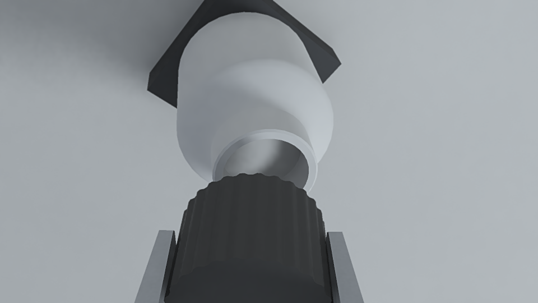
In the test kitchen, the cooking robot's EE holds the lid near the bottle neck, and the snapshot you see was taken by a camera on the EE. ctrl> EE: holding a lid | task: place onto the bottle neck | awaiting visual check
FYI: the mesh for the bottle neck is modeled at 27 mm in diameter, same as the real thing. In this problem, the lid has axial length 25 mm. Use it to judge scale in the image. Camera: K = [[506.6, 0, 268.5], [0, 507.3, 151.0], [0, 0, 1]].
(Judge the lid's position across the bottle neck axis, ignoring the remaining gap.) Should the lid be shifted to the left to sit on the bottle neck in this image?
No

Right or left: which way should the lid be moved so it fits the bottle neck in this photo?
right

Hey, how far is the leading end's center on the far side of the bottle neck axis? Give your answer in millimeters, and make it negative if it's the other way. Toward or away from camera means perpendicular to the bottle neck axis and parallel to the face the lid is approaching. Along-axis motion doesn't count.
4.9

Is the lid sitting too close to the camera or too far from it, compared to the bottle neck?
Too far

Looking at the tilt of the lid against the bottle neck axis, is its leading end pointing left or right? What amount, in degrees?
Right, 8 deg

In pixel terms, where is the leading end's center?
(253, 229)

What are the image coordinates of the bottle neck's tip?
(265, 175)

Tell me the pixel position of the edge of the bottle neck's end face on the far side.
(272, 213)

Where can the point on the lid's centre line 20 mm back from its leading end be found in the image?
(249, 297)

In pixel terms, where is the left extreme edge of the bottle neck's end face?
(215, 184)

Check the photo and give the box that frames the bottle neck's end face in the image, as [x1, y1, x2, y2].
[214, 132, 315, 214]

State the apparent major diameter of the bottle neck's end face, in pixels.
102 px

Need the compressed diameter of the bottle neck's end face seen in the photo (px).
81 px

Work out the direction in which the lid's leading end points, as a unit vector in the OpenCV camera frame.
[0.01, -0.57, 0.82]

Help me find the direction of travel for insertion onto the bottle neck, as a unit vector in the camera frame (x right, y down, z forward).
[-0.13, -0.56, 0.82]

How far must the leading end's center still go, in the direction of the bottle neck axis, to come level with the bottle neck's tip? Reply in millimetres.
13.4 mm

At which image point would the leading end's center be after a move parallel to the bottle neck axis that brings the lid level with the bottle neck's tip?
(247, 194)

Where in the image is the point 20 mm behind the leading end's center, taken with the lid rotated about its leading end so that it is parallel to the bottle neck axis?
(263, 296)
